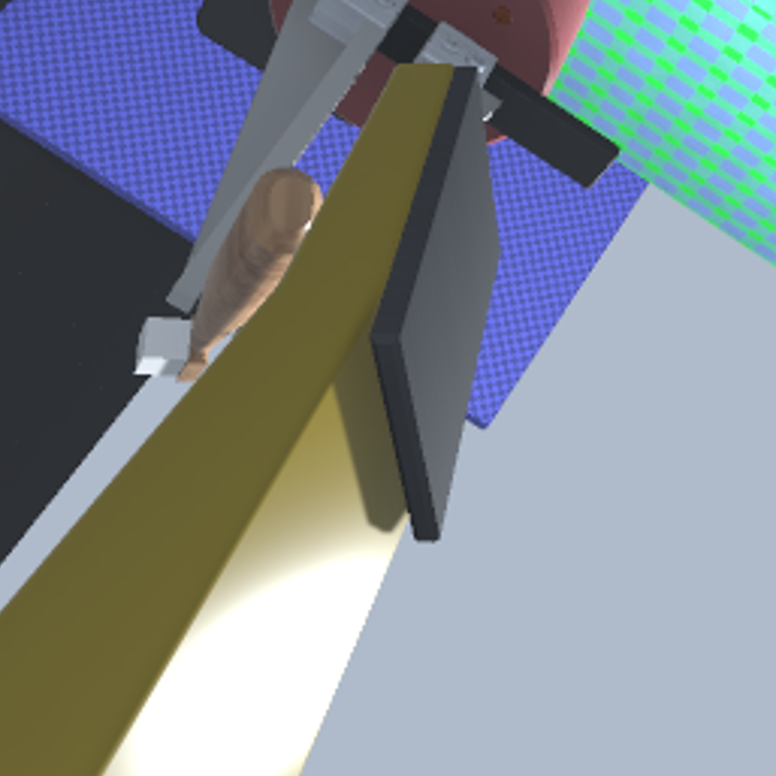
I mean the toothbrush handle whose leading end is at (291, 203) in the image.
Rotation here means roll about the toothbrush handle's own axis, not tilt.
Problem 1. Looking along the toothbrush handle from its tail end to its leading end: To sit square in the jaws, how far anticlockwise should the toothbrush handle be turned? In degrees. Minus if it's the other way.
27

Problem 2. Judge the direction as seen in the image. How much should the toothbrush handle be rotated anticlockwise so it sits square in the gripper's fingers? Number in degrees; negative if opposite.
-27

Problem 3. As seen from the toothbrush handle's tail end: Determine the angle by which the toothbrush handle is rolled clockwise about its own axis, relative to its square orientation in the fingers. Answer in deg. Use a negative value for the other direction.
27

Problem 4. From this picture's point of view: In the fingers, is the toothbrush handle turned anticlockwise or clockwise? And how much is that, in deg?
27° anticlockwise
